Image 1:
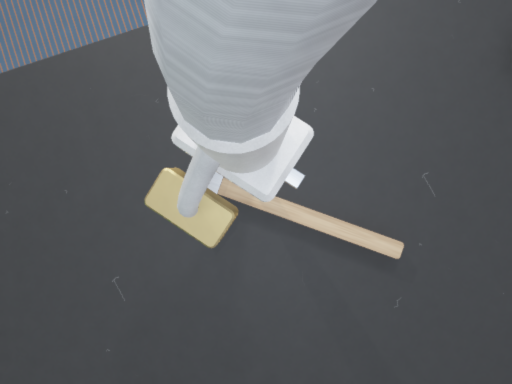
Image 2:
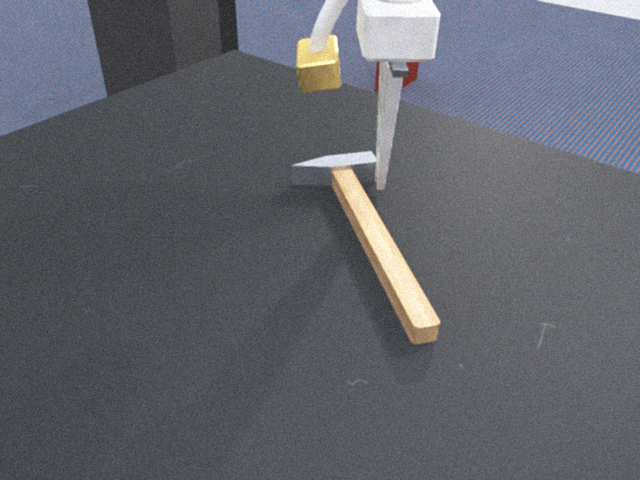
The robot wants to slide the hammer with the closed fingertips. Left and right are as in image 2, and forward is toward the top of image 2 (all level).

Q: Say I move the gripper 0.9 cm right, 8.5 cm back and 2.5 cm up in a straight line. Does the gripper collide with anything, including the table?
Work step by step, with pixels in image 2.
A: Path of the gripper's tip: (379, 185) to (403, 215)
Height above the table: 0.7 cm to 3.3 cm
Nothing is in the way.
Answer: No.
